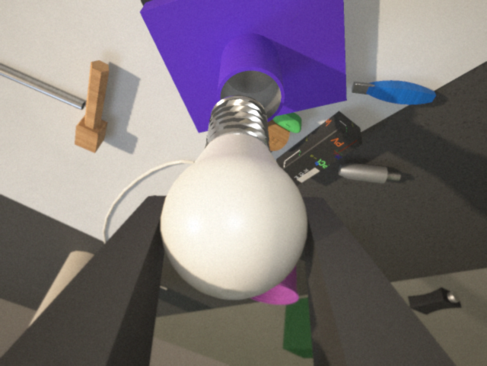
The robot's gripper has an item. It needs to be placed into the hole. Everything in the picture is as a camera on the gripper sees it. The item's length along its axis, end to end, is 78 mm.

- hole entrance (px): [250, 99]
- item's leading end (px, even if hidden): [238, 118]
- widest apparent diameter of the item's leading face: 53 px
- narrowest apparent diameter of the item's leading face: 43 px
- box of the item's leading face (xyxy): [212, 95, 265, 138]
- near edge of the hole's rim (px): [251, 70]
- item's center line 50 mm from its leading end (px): [234, 210]
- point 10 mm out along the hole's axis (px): [250, 112]
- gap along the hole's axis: 5 mm
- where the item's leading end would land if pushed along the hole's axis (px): [238, 111]
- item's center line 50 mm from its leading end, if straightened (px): [235, 209]
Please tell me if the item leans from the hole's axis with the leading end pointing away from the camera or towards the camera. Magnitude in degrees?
towards, 1°
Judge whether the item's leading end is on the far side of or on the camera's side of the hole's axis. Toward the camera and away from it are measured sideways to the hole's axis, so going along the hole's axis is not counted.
far side
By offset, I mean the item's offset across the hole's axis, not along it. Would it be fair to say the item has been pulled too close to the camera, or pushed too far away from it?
pushed
